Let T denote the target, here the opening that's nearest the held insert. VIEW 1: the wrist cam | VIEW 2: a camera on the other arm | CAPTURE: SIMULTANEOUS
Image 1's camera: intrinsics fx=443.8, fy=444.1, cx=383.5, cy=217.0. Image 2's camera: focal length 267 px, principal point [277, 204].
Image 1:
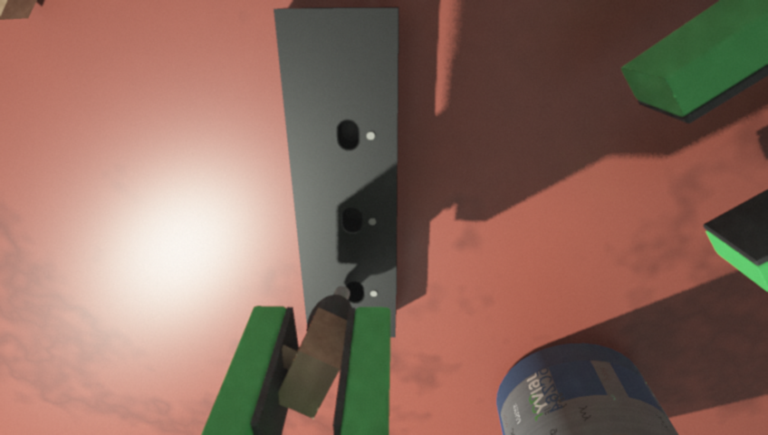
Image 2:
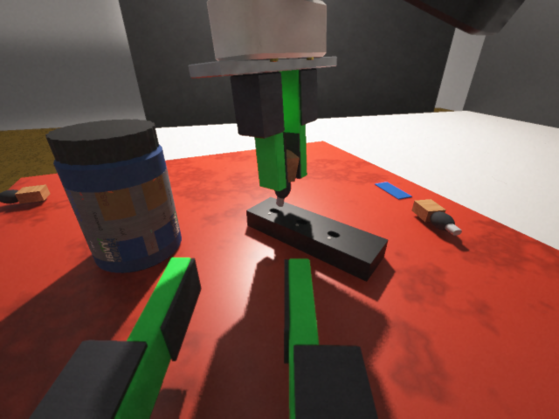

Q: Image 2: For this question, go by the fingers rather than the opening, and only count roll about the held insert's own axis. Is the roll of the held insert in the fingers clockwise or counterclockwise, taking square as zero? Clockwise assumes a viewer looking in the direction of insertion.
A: Clockwise

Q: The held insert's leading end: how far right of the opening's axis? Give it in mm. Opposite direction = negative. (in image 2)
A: 4

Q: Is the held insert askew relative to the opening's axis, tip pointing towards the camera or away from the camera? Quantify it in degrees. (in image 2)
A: Away, 3.4°

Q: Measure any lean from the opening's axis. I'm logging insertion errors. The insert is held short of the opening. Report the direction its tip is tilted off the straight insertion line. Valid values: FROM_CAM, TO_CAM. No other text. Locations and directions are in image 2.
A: FROM_CAM

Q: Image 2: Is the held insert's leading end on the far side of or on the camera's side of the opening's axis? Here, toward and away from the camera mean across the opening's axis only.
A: Far side

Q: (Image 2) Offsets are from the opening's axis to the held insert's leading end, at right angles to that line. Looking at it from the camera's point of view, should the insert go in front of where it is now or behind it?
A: front

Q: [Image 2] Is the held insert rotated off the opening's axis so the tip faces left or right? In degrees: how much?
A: Left, 7.9°

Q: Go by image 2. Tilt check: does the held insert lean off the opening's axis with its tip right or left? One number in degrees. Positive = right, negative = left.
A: -7.9

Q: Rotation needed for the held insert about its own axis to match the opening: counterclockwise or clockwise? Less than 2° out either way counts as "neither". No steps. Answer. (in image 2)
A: Counterclockwise

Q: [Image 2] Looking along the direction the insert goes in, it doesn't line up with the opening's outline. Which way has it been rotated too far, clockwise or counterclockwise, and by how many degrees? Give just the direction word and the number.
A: clockwise 25.0
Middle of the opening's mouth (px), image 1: [354, 292]
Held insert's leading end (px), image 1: [340, 295]
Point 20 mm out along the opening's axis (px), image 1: [347, 337]
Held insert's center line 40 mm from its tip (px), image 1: [306, 384]
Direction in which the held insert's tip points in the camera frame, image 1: [0.09, -0.31, 0.95]
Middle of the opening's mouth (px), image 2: [274, 210]
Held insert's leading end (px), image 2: [279, 204]
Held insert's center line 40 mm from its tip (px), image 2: [287, 154]
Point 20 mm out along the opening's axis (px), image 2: [274, 186]
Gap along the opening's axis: 4 mm
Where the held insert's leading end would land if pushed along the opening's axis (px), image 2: [279, 209]
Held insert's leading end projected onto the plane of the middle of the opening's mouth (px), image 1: [342, 287]
